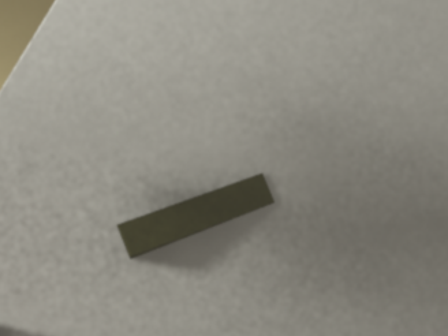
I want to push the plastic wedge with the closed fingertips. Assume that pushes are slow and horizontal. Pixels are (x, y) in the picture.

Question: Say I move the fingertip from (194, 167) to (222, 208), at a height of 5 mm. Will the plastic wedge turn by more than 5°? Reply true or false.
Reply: true
